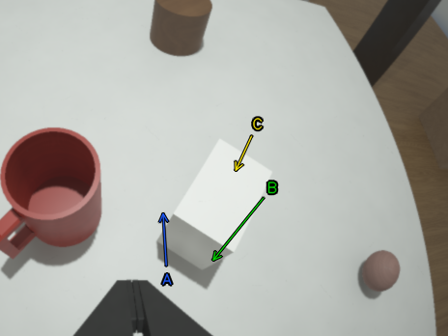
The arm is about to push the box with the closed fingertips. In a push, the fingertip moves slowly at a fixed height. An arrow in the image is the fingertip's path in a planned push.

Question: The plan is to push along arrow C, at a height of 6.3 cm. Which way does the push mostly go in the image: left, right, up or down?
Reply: down

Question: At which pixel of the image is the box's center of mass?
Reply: (211, 209)

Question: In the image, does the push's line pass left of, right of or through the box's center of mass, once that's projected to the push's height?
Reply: Through it

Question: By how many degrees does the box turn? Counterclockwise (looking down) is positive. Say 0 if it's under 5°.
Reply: 0
